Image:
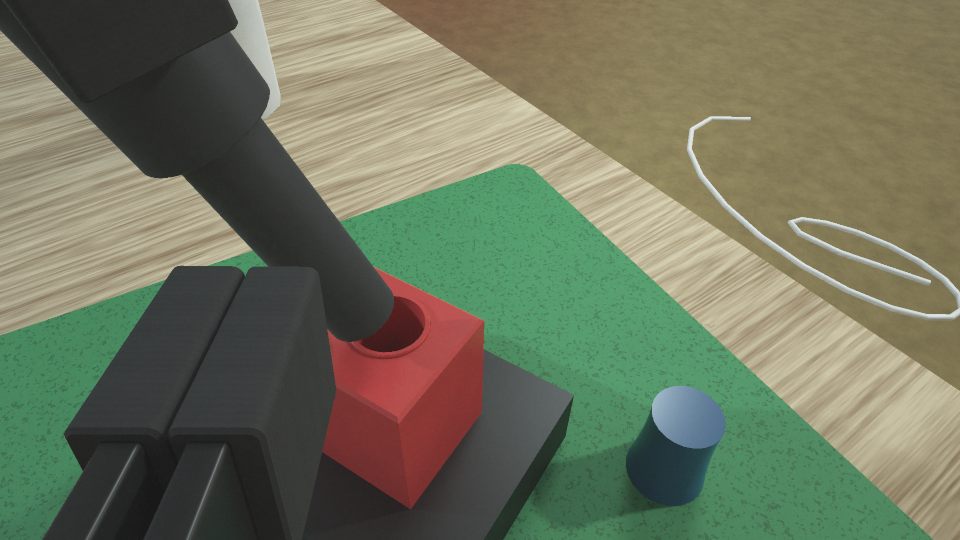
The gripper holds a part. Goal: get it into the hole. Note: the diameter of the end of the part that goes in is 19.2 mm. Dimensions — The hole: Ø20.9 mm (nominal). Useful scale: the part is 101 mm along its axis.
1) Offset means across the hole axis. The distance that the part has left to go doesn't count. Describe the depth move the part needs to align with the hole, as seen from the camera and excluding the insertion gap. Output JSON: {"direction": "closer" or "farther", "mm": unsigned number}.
{"direction": "farther", "mm": 3.8}

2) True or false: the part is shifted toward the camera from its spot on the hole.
True

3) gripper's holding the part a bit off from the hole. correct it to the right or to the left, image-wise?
to the right

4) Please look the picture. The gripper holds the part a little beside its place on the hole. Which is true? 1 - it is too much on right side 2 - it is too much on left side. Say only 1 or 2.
2

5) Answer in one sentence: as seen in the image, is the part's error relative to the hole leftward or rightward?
Its error is leftward.

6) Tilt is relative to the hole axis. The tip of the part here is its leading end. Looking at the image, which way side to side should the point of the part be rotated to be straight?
Left
